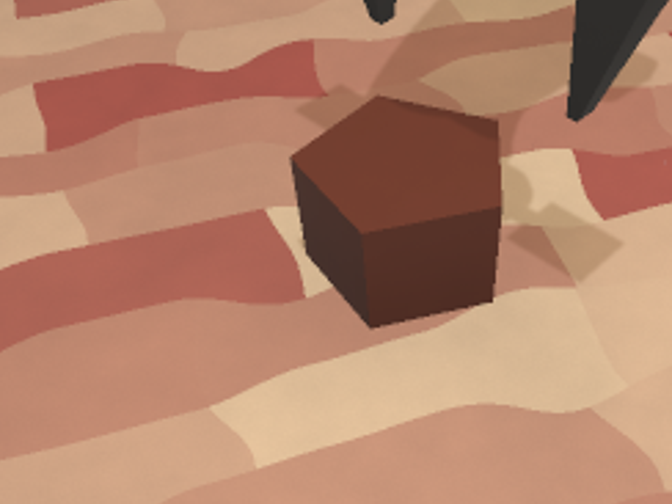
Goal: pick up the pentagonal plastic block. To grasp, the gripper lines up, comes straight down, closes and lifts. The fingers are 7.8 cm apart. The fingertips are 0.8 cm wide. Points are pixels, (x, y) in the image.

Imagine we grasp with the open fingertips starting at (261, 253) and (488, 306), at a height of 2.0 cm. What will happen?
A finger catches its edge, and pushes it aside.
